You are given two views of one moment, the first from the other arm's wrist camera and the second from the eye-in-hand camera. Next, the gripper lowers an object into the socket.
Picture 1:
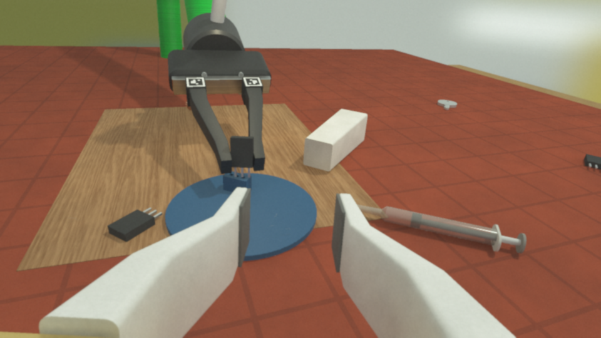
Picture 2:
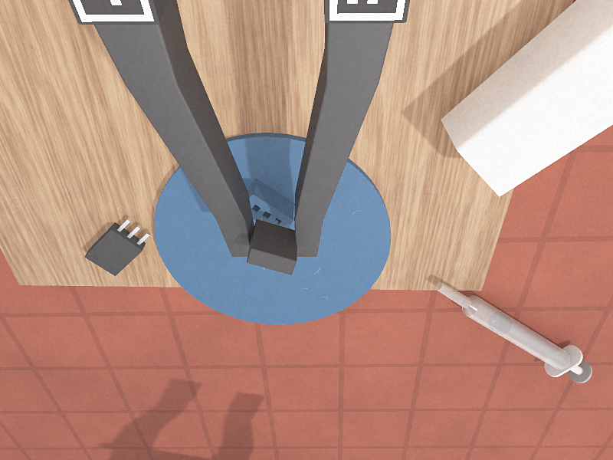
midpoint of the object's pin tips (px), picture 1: (242, 176)
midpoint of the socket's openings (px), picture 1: (237, 175)
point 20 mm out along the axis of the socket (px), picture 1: (236, 151)
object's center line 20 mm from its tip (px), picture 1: (242, 151)
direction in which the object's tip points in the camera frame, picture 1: [-0.04, 0.95, 0.30]
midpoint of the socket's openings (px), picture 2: (266, 215)
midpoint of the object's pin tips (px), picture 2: (275, 221)
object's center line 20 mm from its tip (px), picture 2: (273, 246)
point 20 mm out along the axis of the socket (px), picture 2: (261, 247)
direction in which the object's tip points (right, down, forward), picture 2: [-0.02, -0.48, 0.88]
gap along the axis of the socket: 0.3 mm
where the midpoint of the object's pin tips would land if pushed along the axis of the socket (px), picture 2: (275, 221)
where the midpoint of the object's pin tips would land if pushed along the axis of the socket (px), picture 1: (242, 177)
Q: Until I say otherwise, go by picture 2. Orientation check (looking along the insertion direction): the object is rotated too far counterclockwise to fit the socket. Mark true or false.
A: True
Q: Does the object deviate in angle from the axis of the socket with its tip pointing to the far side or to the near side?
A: far side
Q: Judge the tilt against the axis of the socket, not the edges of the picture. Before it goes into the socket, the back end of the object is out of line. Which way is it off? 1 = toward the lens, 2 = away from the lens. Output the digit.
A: 1
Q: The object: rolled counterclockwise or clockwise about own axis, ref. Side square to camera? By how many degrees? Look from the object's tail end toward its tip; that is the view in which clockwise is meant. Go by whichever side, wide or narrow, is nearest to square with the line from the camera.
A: 12 degrees clockwise
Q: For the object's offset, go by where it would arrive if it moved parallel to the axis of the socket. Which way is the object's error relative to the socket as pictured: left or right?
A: Right
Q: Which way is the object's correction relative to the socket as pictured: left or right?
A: Left
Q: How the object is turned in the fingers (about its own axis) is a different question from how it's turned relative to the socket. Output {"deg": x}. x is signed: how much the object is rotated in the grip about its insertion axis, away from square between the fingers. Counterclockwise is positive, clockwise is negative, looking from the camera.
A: {"deg": -19}
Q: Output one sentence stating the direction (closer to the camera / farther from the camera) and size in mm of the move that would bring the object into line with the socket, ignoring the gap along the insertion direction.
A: Move it 2.2 mm closer to the camera.
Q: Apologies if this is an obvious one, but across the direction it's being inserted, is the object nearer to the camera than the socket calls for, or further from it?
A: further
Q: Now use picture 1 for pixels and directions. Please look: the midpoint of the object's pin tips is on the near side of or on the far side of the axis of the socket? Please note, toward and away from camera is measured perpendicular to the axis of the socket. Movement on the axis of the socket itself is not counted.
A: near side
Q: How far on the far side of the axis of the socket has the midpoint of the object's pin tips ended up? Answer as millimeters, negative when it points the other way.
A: -2.3
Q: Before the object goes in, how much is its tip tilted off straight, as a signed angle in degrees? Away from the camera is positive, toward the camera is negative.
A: -9°
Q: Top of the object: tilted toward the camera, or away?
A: Away
